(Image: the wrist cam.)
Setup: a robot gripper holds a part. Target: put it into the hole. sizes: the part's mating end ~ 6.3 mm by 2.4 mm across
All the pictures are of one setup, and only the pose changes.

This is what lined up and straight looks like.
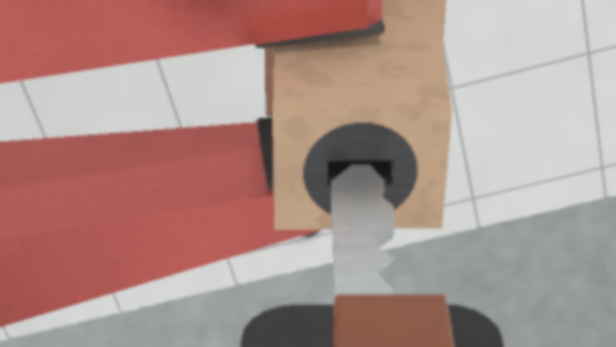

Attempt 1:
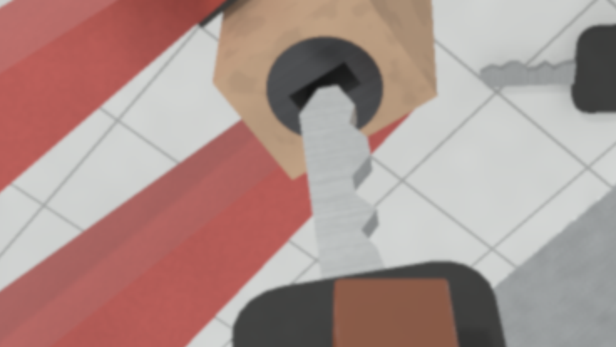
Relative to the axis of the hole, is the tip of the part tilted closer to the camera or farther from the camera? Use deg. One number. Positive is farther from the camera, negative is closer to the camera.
-12.6
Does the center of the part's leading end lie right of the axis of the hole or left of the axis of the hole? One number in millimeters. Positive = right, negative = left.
0.5
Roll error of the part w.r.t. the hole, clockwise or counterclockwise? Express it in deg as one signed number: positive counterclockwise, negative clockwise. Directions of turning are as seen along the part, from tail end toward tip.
-26.9
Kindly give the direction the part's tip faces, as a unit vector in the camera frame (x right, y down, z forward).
[-0.07, -0.85, 0.53]

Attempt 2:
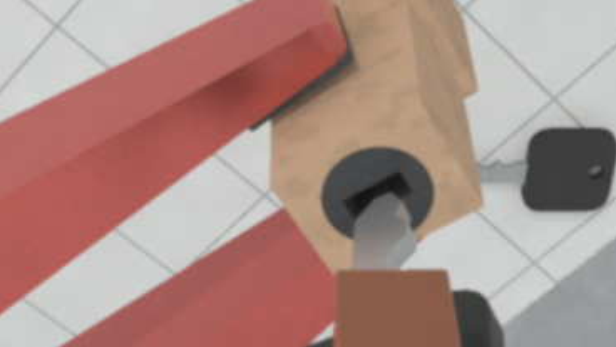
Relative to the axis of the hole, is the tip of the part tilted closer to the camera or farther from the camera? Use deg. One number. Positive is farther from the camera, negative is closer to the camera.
3.0
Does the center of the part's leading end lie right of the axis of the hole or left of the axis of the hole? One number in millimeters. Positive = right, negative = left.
1.0
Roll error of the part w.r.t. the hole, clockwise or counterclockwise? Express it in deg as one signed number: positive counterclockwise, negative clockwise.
-3.1
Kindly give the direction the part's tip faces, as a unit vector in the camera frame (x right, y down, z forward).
[0.11, -0.64, 0.76]

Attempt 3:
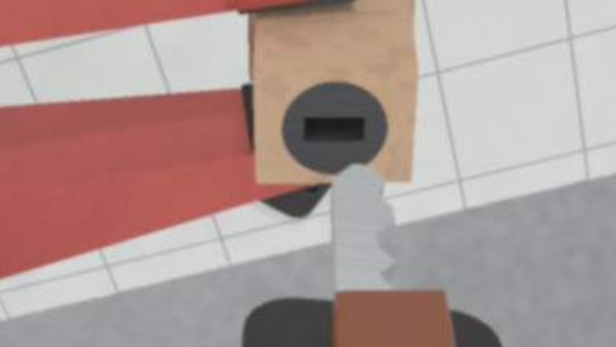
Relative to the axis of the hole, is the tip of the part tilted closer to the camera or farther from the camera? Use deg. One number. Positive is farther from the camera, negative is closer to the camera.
0.0
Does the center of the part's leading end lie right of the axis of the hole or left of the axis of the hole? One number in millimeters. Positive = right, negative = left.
2.6
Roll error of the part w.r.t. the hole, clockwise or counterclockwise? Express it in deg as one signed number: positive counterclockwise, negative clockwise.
-5.7
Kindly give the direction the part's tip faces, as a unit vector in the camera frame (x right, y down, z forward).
[0.03, -0.70, 0.72]

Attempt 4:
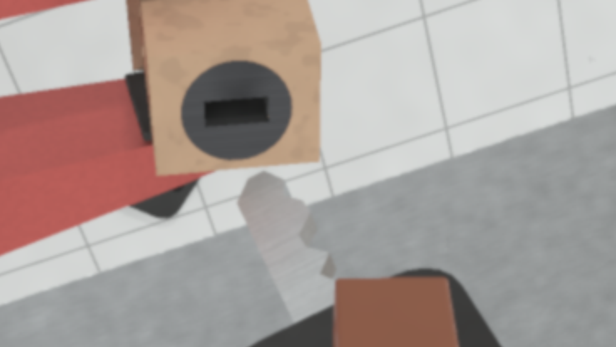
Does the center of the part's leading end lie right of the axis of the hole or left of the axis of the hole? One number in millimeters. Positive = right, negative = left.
0.9
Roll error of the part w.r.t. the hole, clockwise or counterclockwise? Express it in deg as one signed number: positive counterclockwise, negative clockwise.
19.5
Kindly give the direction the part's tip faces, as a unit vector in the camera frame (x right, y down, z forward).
[-0.26, -0.67, 0.70]

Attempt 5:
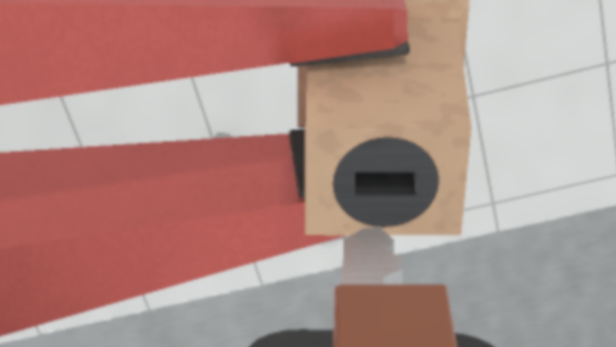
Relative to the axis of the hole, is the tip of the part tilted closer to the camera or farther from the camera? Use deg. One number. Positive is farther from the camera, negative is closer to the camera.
10.6
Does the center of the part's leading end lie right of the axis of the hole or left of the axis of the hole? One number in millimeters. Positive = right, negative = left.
-1.8
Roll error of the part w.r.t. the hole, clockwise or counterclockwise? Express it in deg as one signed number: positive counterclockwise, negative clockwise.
0.0
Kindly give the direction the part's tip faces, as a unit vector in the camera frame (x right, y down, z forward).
[0.08, -0.55, 0.83]

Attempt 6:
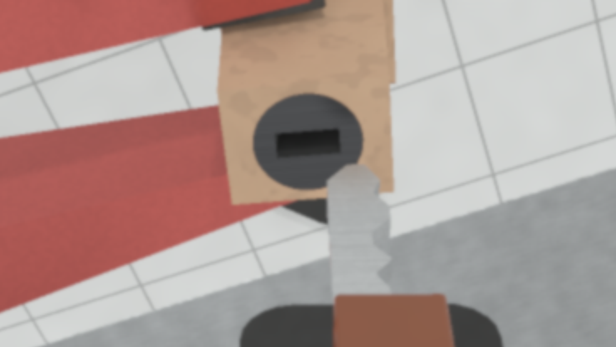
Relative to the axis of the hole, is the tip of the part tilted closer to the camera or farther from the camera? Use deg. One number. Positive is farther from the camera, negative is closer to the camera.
-0.2
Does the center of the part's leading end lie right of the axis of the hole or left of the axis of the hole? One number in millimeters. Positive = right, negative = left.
5.1
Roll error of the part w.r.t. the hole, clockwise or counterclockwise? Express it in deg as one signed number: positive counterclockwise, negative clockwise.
-4.7
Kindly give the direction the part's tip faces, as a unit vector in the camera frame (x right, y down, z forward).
[0.02, -0.70, 0.72]

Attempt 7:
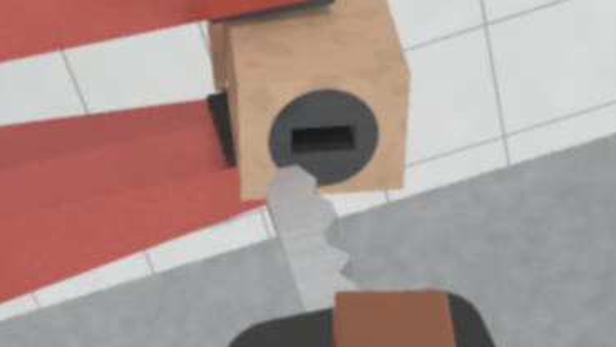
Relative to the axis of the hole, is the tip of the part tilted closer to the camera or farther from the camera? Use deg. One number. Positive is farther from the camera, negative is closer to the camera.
-1.4
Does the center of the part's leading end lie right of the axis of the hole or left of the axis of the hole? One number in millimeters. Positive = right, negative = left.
-4.4
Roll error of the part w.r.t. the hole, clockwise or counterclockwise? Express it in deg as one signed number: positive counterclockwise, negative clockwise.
4.8
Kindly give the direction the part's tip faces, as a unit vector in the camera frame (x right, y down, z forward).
[-0.18, -0.69, 0.70]
